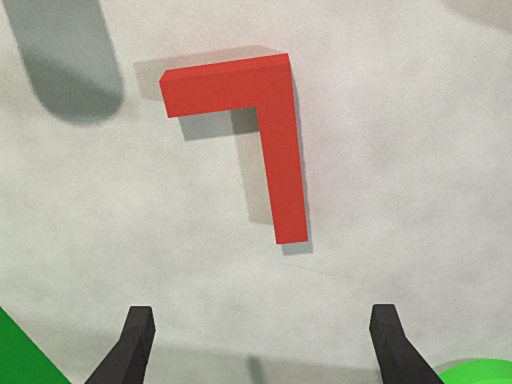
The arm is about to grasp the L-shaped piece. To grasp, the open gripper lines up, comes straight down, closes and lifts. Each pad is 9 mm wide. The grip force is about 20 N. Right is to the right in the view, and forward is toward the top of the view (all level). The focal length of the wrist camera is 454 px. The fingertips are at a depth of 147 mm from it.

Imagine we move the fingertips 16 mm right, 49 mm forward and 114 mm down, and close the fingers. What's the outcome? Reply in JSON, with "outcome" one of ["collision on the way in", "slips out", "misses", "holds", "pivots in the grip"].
{"outcome": "collision on the way in"}

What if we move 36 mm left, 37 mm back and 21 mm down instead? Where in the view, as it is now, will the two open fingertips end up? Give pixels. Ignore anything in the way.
(85, 344) and (257, 343)

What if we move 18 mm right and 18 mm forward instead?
(207, 276) and (439, 274)
